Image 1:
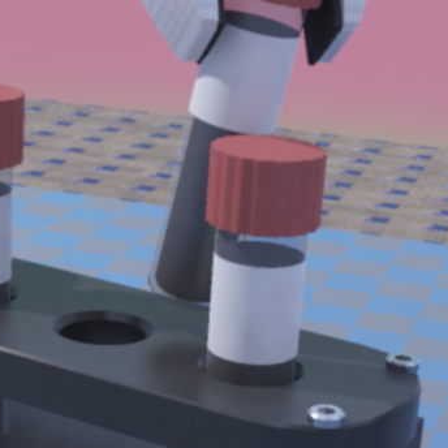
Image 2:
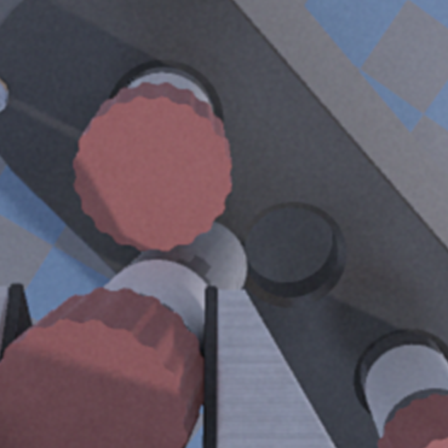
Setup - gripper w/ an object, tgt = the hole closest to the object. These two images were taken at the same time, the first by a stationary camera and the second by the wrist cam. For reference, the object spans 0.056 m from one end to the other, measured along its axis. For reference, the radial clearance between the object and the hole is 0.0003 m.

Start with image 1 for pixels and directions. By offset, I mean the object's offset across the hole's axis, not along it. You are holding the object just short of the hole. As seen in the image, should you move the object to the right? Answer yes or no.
No
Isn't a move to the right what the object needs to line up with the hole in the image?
No
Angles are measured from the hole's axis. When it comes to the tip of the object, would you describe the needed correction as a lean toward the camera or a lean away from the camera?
Toward
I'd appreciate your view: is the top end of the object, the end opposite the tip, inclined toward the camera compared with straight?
Yes
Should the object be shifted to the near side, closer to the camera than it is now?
Yes
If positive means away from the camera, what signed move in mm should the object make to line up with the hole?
-3.0 mm
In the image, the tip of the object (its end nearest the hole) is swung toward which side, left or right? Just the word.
left
